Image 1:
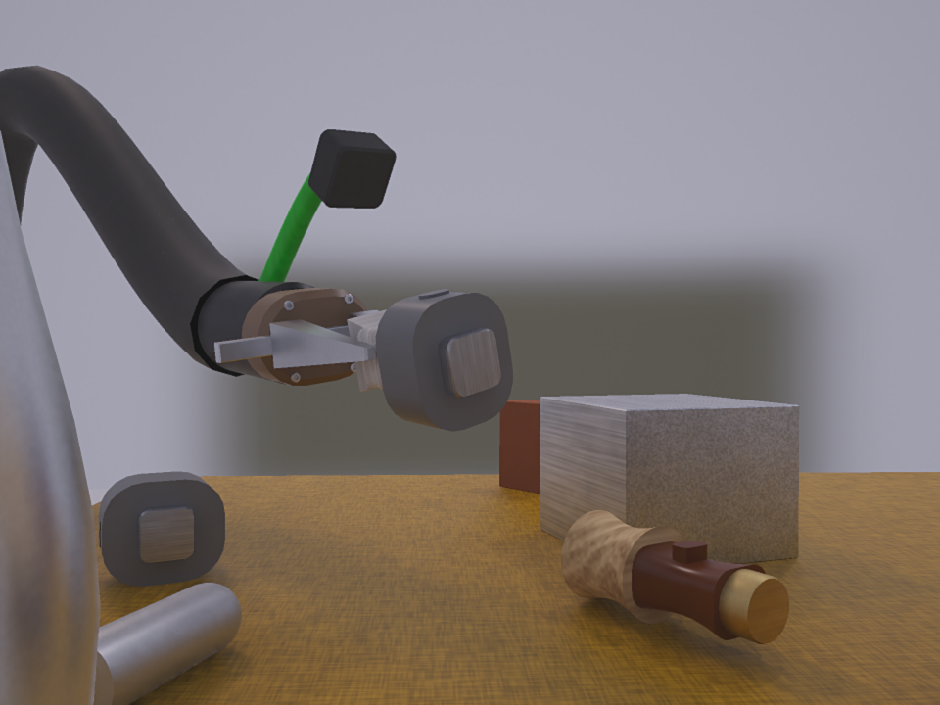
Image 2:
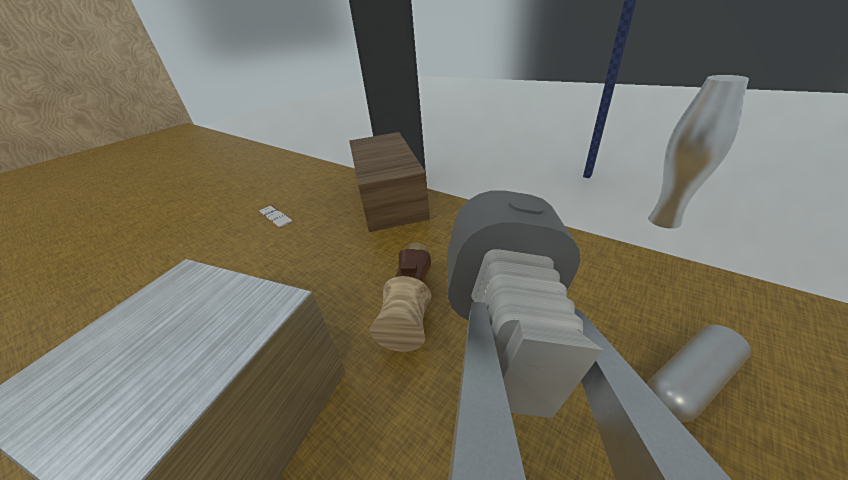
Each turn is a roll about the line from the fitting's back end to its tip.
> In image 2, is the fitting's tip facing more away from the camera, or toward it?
away
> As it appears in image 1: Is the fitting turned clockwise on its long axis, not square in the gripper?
no
